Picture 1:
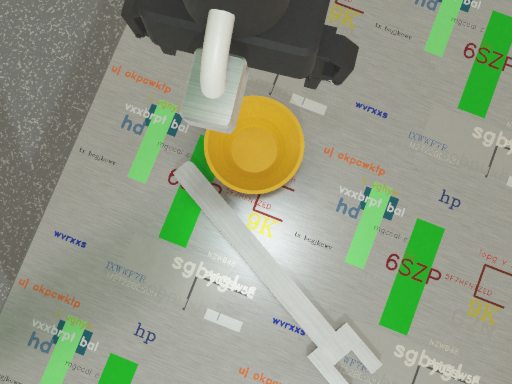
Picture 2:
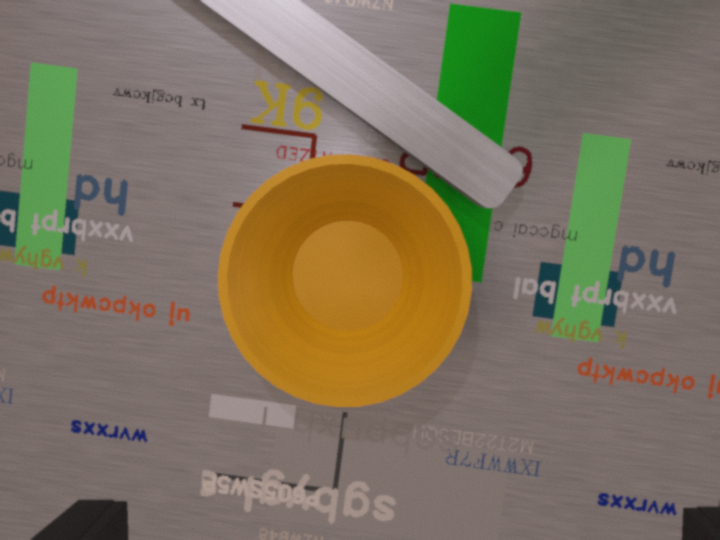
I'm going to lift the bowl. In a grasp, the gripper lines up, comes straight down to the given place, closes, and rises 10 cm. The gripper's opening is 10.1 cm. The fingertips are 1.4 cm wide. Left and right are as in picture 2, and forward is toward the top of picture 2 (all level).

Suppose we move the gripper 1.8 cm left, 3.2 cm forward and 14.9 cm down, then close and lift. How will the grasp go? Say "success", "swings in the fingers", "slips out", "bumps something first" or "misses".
success
